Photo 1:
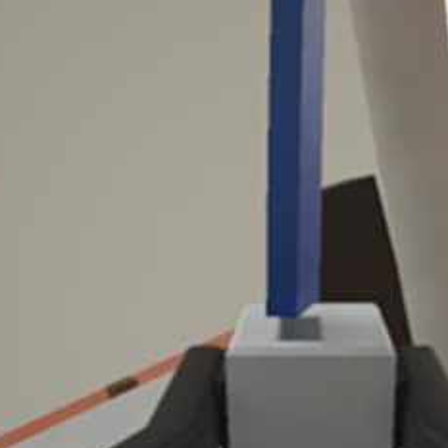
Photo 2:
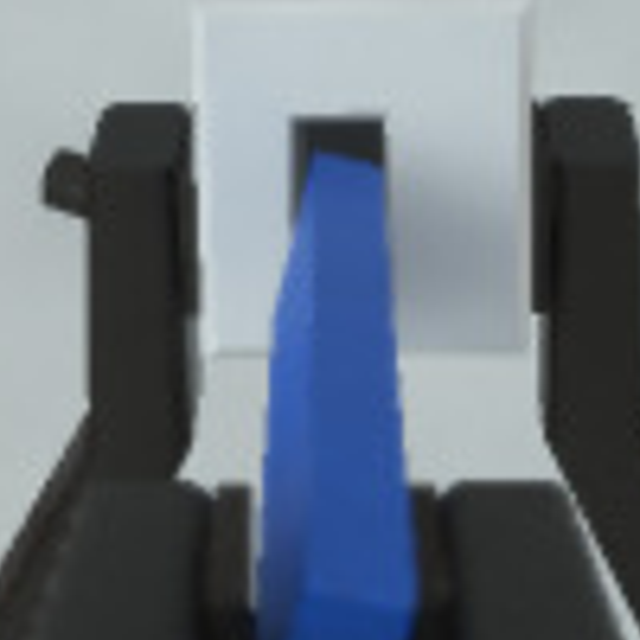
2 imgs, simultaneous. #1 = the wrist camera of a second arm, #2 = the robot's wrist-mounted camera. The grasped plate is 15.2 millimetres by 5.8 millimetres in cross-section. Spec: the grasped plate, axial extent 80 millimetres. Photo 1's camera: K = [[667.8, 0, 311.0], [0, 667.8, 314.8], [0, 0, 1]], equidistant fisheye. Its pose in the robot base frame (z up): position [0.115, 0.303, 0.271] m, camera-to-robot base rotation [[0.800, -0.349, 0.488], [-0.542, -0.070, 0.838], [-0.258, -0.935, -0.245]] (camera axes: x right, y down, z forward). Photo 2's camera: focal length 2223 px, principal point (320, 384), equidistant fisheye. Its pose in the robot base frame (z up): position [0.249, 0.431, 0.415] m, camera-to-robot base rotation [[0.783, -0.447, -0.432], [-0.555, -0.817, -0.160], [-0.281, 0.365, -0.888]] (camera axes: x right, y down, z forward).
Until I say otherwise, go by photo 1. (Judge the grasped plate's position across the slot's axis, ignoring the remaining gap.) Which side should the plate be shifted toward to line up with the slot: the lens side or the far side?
the far side
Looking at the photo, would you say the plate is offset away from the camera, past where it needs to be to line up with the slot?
No
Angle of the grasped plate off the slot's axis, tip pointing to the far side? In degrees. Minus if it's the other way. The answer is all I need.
0
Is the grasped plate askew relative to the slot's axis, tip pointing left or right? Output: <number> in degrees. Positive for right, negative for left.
-1
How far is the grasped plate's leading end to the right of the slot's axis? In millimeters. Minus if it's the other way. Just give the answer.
-1
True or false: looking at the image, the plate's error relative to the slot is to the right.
False
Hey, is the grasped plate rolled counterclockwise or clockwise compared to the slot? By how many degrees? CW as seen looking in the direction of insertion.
15° clockwise
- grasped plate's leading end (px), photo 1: (293, 308)
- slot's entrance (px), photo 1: (300, 326)
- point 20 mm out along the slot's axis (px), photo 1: (299, 221)
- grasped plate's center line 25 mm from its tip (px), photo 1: (295, 174)
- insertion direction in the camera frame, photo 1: [0.00, 0.97, 0.26]
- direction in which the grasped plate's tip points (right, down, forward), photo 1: [-0.02, 0.97, 0.25]
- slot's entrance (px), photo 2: (341, 215)
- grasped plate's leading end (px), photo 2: (326, 241)
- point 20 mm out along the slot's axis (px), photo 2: (337, 295)
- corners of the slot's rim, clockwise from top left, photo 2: (293, 120), (385, 119), (387, 308), (297, 309)
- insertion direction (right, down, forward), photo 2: [0.02, -0.38, 0.92]
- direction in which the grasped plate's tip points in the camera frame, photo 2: [0.00, -0.38, 0.93]
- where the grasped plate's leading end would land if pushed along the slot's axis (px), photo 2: (327, 227)
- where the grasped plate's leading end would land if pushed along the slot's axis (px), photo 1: (293, 328)
